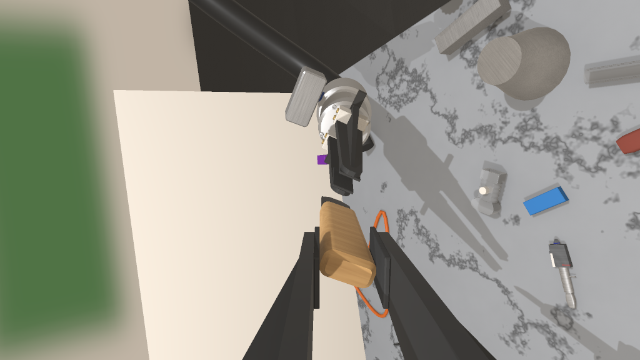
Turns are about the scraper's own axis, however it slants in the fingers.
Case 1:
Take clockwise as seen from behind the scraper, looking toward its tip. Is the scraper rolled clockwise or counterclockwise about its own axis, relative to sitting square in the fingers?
Clockwise
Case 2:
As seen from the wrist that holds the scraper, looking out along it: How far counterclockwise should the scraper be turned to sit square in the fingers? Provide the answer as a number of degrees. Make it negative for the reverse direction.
20
